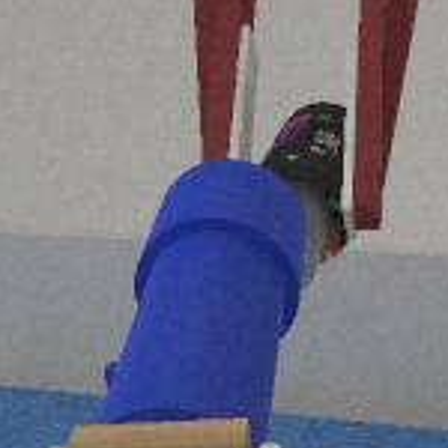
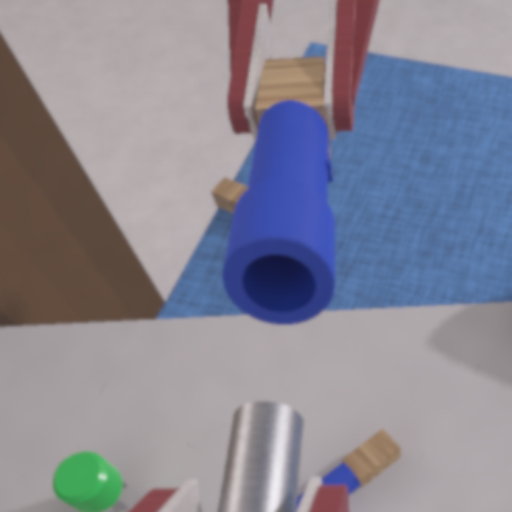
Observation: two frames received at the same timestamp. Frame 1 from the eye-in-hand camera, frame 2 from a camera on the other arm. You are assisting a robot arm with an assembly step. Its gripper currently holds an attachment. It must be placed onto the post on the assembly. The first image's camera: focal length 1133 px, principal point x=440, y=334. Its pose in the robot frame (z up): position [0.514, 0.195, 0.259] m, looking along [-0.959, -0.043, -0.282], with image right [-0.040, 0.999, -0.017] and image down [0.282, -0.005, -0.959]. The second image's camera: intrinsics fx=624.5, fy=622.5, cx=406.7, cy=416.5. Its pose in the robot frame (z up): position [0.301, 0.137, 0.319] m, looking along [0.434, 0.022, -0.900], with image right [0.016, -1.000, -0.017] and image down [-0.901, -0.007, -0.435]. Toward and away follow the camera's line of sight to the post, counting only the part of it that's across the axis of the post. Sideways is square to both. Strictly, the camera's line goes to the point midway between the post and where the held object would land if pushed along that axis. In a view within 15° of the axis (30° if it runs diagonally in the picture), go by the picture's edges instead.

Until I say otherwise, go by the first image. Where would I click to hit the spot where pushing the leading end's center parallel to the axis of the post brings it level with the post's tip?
x=258, y=184
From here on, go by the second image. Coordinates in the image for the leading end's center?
x=279, y=284
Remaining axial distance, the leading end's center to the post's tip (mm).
20.5 mm
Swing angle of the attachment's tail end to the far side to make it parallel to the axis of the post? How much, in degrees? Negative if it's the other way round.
-8
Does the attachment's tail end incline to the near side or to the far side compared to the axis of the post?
Far side
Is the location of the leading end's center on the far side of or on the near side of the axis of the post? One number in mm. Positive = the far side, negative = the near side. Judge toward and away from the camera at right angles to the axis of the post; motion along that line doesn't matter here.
-12.0
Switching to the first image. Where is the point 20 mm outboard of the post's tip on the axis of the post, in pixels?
x=256, y=309
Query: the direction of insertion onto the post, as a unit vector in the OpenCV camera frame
[0.01, -0.39, 0.92]
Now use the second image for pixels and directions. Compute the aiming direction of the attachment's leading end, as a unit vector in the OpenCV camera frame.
[0.07, 0.77, -0.64]
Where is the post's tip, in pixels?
x=268, y=420
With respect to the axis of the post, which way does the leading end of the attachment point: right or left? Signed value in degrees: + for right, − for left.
1
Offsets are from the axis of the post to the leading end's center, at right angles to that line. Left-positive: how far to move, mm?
-1.3 mm
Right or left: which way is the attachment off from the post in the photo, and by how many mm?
Left, 1.3 mm
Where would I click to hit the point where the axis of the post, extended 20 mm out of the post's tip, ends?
x=280, y=331
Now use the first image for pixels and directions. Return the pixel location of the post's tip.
x=277, y=260
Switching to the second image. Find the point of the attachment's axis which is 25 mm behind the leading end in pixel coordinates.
x=287, y=205
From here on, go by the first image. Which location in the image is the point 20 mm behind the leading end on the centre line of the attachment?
x=215, y=299
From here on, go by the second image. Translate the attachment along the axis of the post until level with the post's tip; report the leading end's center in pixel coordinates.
x=266, y=379
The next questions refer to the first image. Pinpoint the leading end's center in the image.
x=233, y=226
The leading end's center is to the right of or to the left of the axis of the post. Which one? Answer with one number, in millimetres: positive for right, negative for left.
-7.6
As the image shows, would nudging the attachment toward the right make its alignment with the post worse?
No
